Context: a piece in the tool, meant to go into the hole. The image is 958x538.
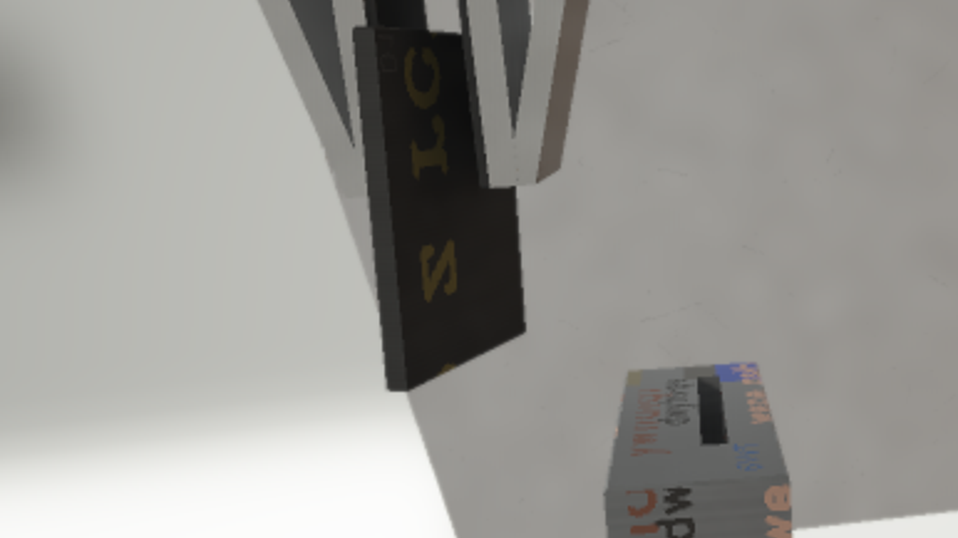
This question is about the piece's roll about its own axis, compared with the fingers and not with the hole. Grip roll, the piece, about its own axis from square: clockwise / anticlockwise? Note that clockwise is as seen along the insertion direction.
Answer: Clockwise

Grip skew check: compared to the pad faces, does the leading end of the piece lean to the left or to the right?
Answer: Left

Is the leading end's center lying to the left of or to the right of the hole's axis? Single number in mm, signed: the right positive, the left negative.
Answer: -25

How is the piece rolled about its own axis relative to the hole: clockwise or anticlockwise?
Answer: Clockwise

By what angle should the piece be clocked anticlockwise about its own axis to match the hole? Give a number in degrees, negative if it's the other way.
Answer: 18

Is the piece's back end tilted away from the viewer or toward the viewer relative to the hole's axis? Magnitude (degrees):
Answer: 0°

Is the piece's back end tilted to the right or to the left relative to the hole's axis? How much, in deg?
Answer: Right, 1°

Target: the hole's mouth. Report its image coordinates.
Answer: (711, 407)

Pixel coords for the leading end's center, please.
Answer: (463, 359)

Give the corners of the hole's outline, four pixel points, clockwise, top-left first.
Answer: (696, 377), (719, 375), (728, 443), (701, 445)

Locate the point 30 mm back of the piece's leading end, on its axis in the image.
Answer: (438, 53)

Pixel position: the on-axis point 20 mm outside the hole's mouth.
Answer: (699, 217)

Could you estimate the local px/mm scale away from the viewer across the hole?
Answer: 2.9

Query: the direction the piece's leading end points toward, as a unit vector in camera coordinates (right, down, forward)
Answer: [0.03, 0.98, 0.19]

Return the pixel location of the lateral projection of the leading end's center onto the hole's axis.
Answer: (706, 339)

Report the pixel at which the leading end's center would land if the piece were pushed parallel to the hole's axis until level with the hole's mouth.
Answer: (471, 428)

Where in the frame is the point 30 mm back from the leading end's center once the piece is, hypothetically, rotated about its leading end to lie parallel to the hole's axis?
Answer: (430, 53)

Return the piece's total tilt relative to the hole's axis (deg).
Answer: 1°
